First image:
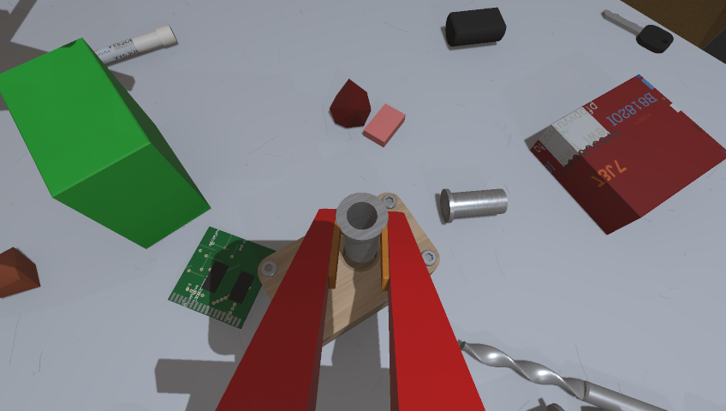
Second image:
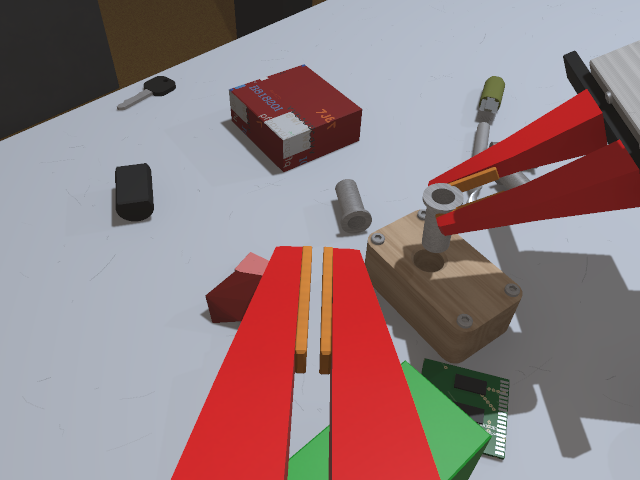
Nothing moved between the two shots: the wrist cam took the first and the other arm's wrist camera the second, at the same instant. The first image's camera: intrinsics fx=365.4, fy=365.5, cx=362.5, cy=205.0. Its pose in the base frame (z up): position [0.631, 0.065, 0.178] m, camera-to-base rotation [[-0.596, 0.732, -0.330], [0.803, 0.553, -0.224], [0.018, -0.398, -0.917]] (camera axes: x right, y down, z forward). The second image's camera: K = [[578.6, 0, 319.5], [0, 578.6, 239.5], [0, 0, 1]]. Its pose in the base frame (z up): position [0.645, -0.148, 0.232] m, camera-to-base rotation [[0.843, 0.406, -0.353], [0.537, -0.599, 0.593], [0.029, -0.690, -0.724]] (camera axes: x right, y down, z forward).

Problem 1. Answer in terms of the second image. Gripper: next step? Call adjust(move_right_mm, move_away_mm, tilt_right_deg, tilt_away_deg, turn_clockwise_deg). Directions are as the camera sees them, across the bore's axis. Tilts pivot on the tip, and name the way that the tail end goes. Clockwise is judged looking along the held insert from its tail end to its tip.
adjust(-1.1, -0.9, 3, 2, 0)
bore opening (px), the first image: [359, 251]
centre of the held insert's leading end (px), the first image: [361, 247]
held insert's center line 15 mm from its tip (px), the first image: [361, 232]
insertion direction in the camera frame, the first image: [-0.02, 0.40, 0.92]
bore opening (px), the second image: [429, 258]
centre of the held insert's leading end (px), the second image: [435, 242]
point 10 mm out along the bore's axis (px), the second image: [432, 244]
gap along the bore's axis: 10.5 mm
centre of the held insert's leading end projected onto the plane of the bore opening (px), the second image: [431, 257]
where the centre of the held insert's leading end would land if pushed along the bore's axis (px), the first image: [360, 254]
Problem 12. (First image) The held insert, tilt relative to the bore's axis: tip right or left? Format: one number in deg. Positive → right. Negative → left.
0.4
